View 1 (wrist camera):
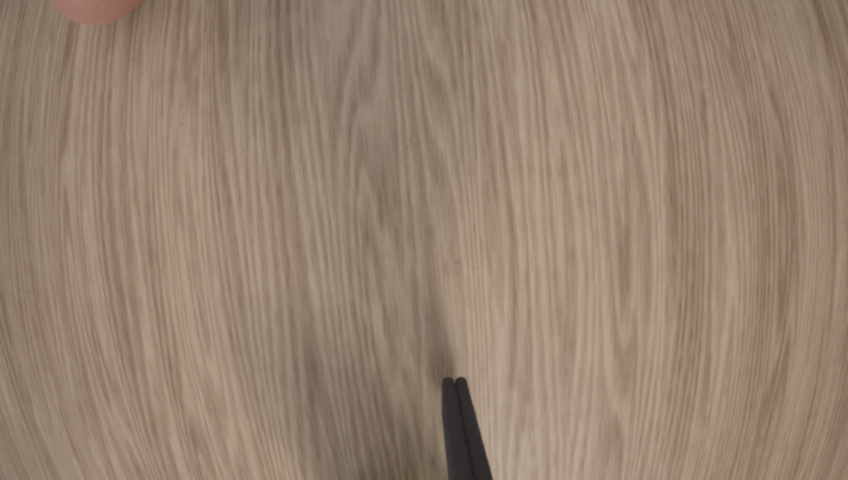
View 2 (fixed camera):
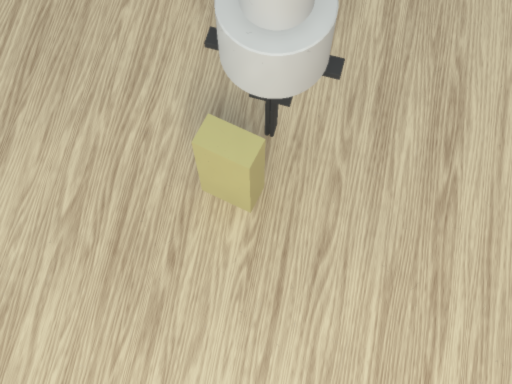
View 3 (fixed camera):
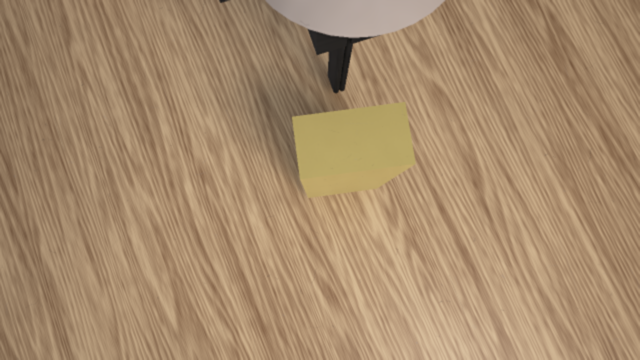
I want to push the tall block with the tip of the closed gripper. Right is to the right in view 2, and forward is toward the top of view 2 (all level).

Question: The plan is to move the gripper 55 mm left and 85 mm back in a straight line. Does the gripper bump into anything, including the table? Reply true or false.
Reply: true
